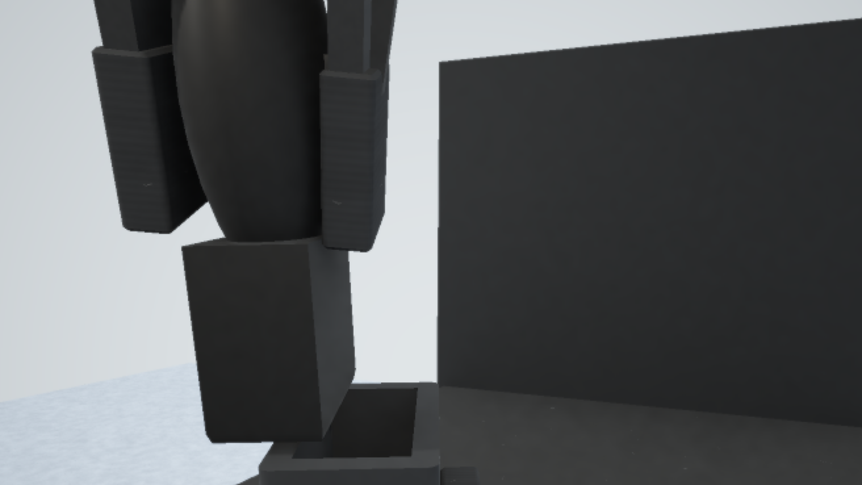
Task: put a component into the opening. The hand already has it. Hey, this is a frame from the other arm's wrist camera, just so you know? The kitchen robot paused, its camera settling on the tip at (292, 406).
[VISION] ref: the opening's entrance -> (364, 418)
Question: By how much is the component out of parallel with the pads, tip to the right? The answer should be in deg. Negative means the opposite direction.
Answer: 6.3
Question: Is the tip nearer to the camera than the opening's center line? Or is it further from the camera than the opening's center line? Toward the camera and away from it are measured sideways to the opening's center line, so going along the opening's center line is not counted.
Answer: Further
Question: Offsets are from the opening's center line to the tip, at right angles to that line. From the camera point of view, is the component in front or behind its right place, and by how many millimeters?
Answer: Behind, 2.6 mm
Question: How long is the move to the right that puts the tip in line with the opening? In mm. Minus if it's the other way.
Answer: 10.5
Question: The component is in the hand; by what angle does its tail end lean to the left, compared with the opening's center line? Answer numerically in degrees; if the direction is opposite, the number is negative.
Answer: 0.5
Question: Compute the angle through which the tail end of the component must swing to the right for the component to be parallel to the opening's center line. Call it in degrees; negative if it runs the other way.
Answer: 0.5
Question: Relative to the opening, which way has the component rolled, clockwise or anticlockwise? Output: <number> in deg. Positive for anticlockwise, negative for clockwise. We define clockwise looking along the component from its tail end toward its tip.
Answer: -1.3
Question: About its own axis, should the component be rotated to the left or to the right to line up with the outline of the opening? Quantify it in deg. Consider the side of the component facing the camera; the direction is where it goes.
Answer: Right, 1.3°
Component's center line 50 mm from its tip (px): (260, 46)
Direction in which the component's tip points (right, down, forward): [0.02, 0.96, 0.27]
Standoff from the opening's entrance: 1.8 mm
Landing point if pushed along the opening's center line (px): (293, 417)
